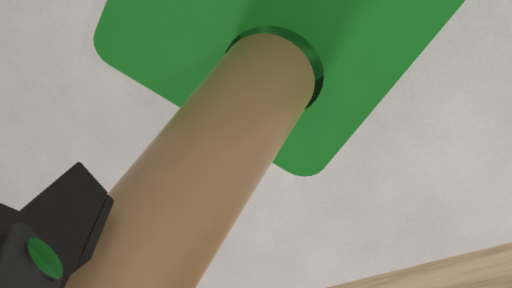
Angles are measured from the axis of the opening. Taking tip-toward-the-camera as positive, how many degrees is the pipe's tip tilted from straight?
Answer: 2 degrees
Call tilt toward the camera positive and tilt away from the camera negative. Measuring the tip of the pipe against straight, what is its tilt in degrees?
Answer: +2°
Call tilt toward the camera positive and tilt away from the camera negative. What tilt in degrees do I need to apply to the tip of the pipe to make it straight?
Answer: -2°
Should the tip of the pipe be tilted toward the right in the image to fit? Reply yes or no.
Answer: no
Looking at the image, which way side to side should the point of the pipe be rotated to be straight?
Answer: Left
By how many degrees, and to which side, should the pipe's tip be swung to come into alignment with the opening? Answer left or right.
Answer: 5 degrees, left
